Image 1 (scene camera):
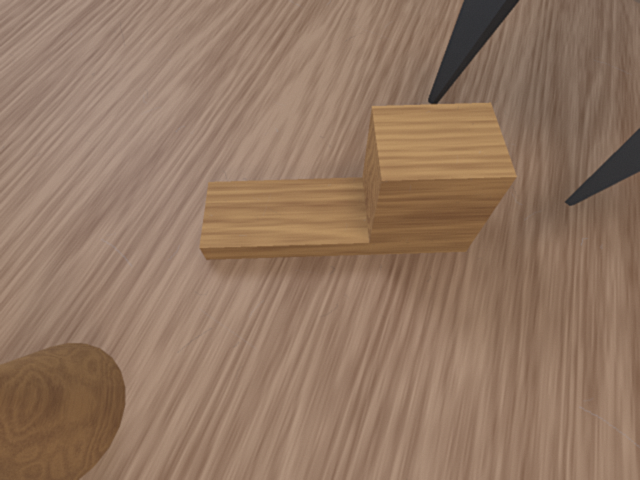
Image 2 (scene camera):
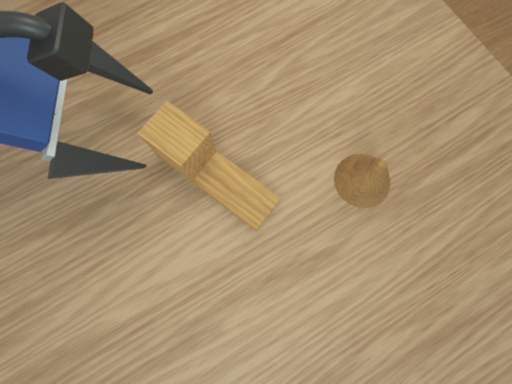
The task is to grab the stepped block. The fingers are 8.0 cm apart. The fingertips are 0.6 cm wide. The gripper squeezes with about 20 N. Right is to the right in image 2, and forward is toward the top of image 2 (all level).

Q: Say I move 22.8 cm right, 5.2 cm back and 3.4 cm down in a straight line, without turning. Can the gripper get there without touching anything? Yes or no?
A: Yes
